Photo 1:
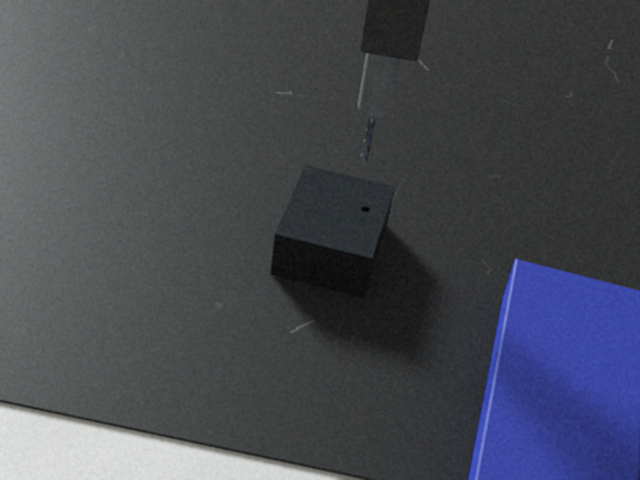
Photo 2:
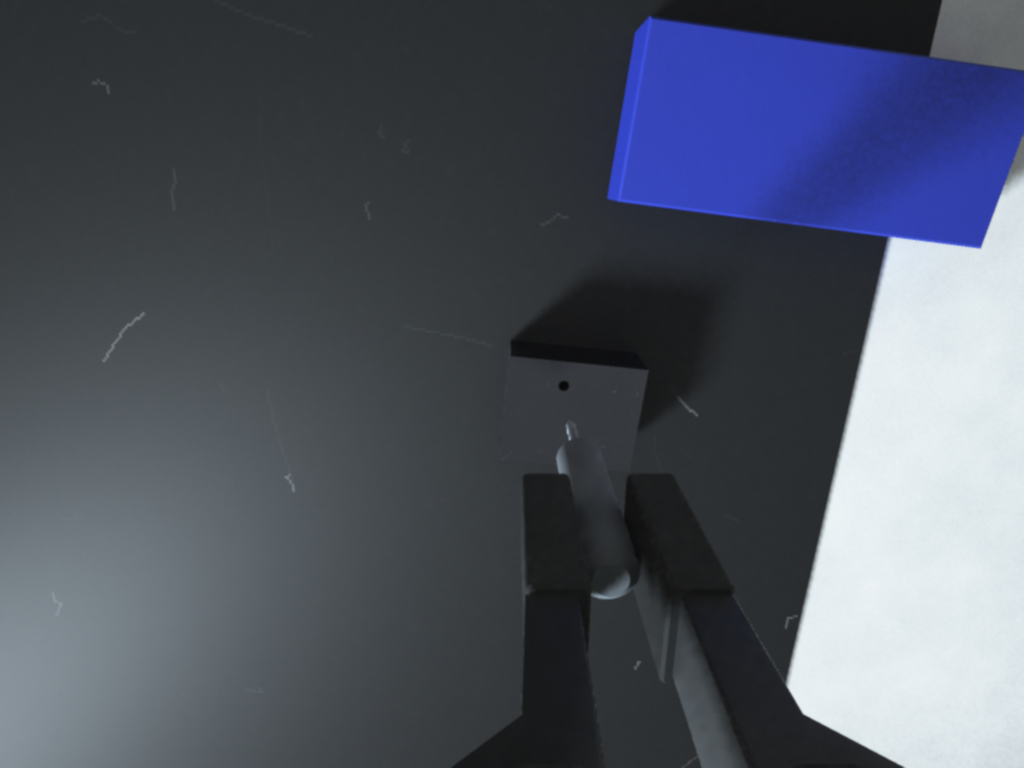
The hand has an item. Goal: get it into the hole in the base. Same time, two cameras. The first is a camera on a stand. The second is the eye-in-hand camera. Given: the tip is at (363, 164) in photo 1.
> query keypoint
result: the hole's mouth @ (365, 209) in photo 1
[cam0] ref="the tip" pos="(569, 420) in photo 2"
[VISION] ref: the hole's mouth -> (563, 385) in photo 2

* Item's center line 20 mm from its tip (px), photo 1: (372, 112)
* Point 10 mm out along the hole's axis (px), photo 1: (369, 185)
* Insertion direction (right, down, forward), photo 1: [-0.11, 0.76, 0.65]
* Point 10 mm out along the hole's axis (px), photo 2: (567, 398)
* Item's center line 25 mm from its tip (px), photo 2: (580, 464)
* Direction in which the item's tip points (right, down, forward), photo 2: [-0.01, -0.32, 0.95]
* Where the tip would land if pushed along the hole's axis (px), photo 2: (563, 396)
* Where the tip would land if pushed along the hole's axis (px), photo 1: (356, 207)
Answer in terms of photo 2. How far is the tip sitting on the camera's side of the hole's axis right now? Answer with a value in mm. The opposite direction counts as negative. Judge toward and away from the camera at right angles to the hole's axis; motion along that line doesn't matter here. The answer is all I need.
-3.0
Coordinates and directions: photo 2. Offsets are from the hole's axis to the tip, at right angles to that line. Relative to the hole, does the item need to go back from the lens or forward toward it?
Forward toward the lens, 3.0 mm.
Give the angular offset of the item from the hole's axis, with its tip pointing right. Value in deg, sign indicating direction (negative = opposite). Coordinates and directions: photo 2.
0
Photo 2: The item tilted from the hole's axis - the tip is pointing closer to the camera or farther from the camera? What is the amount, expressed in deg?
0°
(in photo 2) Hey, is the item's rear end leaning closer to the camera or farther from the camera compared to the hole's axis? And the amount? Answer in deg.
0°
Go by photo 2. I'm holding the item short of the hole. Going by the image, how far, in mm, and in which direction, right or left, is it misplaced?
0.8 mm, left
